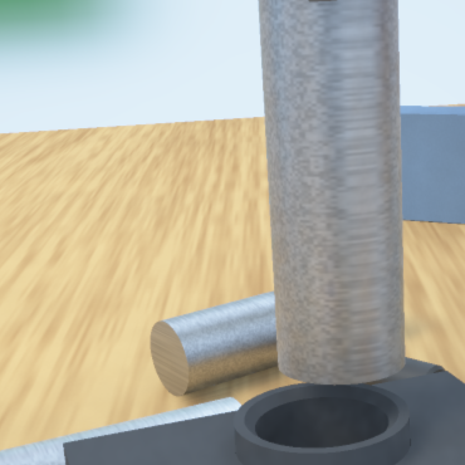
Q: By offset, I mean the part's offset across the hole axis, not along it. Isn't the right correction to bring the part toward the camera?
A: Yes
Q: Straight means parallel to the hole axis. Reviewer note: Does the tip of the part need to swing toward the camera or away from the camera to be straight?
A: The tip needs to swing 2° away from the camera.
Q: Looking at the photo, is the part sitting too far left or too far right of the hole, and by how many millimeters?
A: Too far right, 4.1 mm
